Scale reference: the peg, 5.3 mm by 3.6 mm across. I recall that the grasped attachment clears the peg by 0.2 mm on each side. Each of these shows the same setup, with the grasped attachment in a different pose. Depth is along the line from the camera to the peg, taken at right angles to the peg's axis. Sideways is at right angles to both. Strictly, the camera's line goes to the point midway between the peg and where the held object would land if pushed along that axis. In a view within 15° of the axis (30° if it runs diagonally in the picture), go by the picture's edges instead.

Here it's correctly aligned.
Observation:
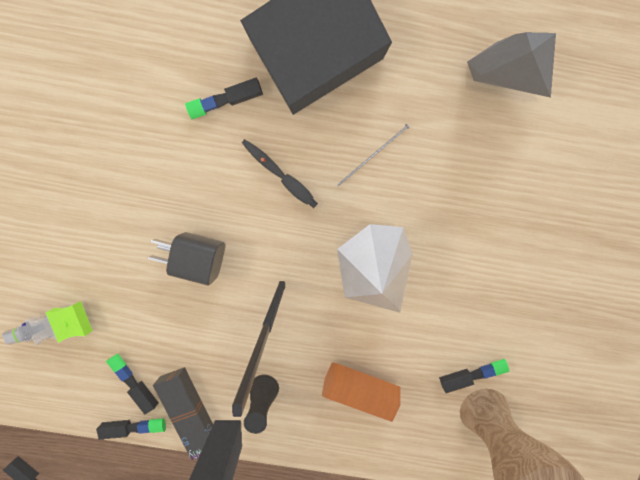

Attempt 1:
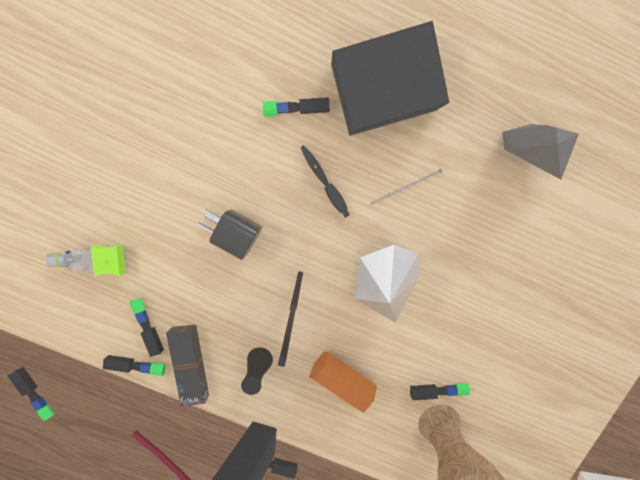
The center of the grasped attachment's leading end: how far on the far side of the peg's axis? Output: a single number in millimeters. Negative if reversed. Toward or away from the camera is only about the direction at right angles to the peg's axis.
-2.0

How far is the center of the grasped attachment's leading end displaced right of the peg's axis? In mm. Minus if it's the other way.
-0.8
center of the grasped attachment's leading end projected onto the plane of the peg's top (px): [281, 357]

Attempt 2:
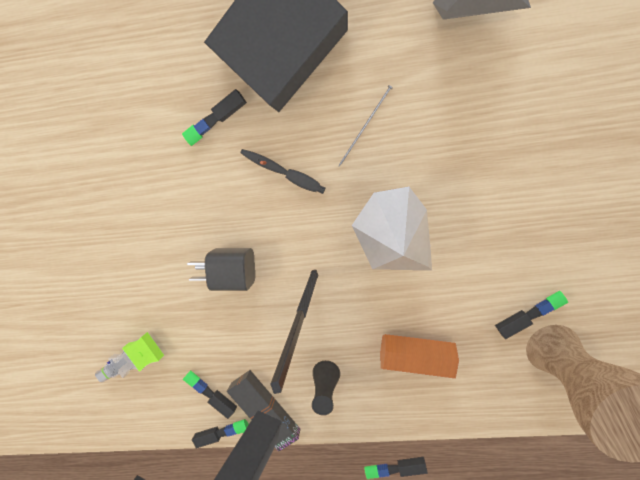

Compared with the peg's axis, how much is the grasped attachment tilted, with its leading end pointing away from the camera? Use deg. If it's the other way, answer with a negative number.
-9

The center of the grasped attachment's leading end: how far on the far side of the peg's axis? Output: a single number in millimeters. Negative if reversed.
-4.7

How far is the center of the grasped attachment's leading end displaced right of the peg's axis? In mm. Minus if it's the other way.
1.5
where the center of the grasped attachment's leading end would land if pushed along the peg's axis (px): [282, 379]

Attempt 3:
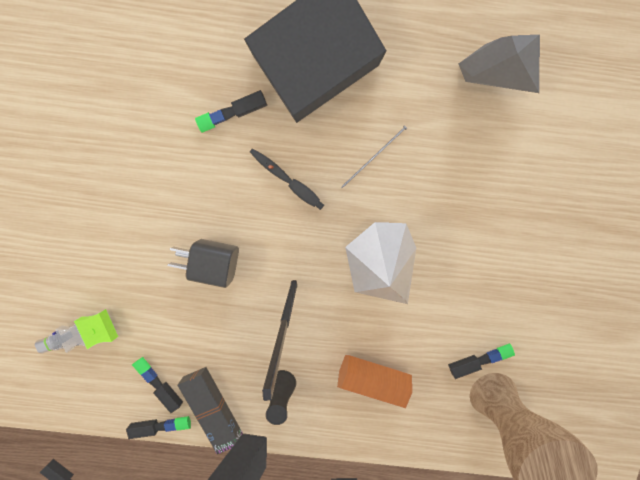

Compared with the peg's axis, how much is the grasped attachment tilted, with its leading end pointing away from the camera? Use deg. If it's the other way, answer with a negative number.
7

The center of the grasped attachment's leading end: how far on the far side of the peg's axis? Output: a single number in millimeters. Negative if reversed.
1.5

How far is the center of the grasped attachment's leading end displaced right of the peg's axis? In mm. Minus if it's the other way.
0.4
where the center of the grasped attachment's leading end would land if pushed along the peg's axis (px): [267, 398]

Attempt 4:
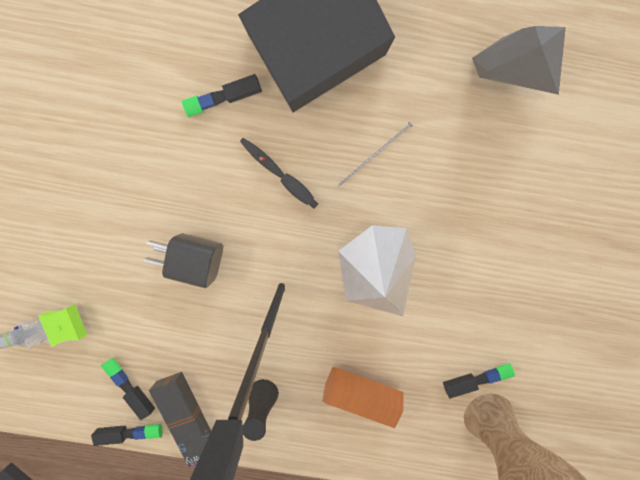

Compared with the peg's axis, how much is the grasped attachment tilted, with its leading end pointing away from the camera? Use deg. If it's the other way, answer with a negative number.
-1

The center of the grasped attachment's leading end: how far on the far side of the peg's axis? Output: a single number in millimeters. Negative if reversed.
0.0

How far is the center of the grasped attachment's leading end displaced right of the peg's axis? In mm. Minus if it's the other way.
0.0
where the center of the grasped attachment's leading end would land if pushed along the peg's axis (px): [233, 423]

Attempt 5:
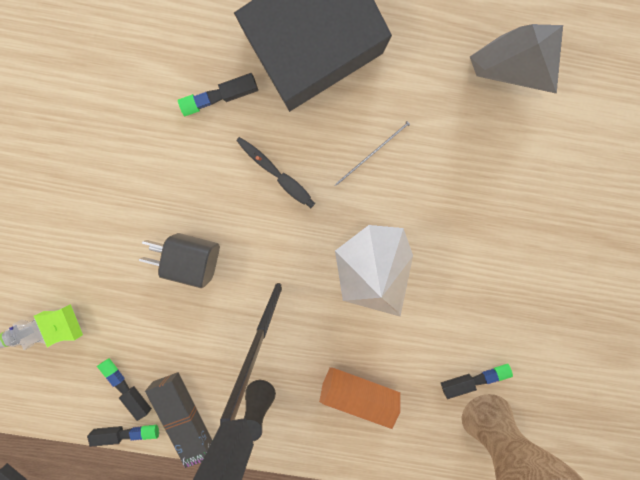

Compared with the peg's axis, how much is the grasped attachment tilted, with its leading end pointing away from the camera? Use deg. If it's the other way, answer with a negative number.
-1

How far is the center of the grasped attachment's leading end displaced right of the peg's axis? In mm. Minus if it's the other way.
4.8
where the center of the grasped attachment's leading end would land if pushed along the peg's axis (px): [239, 426]

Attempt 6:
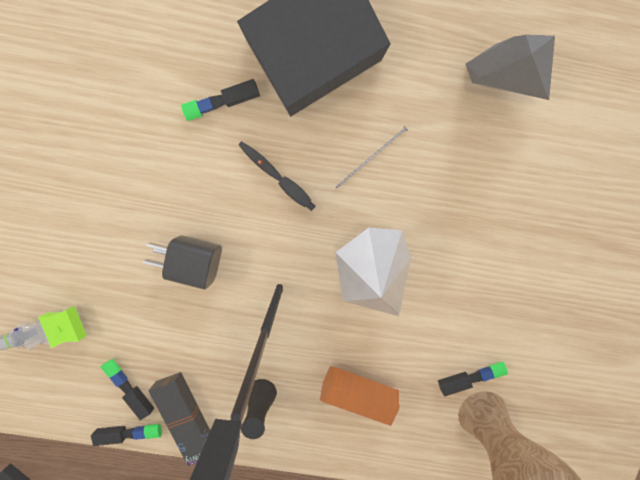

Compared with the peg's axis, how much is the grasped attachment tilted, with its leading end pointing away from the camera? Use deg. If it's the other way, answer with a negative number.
0

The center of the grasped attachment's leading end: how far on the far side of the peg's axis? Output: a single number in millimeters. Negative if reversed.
-1.4

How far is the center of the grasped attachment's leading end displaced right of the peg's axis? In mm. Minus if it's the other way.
-1.4
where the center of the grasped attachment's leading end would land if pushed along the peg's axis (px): [232, 416]

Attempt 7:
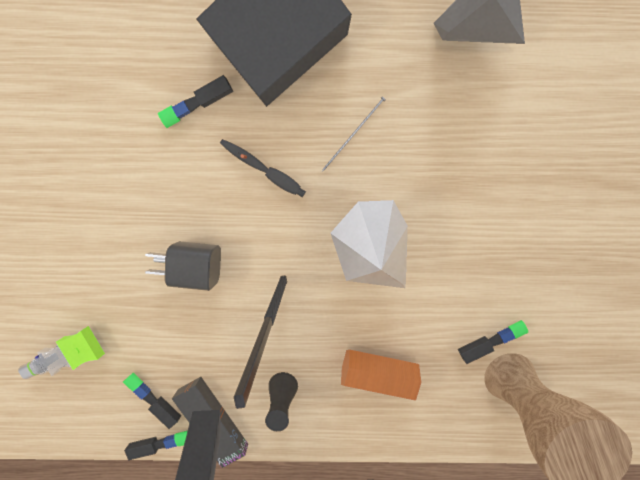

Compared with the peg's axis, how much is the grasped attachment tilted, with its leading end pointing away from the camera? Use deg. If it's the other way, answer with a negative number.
-4

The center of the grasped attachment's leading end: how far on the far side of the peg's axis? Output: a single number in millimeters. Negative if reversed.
3.9

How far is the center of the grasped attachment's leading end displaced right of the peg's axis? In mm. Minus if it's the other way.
-7.5
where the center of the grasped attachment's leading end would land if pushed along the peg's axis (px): [215, 403]
